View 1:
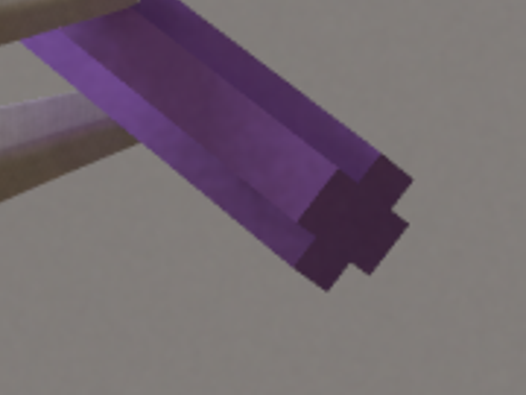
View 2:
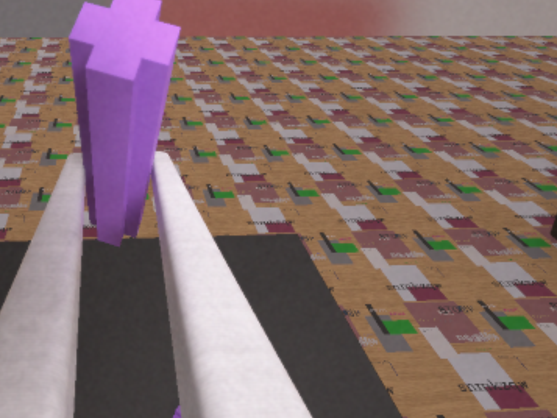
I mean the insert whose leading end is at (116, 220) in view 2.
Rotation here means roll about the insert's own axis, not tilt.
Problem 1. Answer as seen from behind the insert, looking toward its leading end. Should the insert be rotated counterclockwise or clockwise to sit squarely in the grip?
Counterclockwise
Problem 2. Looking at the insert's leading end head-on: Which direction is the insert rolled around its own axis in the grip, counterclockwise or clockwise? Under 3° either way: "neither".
Counterclockwise
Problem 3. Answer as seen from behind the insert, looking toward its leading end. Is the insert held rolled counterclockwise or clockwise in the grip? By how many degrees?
19° clockwise
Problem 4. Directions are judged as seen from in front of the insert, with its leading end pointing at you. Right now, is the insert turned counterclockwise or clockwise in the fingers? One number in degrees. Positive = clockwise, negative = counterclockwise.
-19
